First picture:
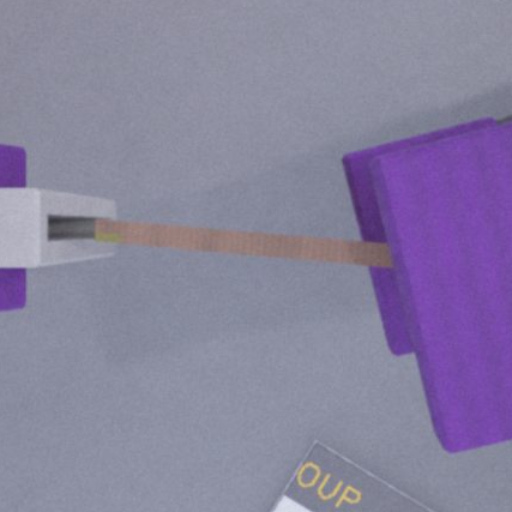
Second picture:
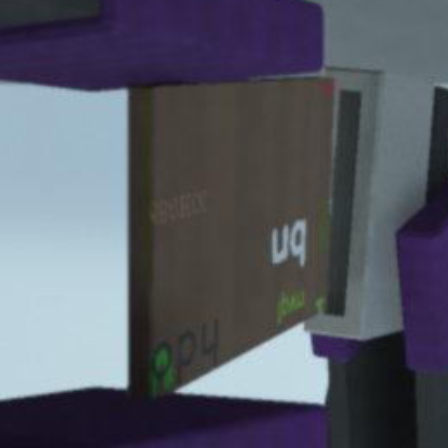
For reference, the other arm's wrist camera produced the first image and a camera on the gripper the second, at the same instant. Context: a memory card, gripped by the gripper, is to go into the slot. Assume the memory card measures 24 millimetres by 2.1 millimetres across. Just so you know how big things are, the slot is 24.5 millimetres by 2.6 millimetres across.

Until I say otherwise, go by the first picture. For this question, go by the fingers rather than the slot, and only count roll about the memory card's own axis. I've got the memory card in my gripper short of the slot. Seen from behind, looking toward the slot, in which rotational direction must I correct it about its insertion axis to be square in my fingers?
Counter-clockwise
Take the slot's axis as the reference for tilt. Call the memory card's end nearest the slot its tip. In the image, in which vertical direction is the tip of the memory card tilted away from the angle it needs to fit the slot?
Up
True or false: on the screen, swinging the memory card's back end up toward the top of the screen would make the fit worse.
False
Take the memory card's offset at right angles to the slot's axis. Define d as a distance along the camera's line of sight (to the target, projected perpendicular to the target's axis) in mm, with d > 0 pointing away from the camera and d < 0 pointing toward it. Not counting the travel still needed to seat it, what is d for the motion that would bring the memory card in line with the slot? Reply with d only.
-0.9
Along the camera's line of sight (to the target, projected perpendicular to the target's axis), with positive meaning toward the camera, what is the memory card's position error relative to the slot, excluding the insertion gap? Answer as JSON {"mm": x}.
{"mm": -0.9}
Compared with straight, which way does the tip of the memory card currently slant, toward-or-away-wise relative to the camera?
Away from the camera
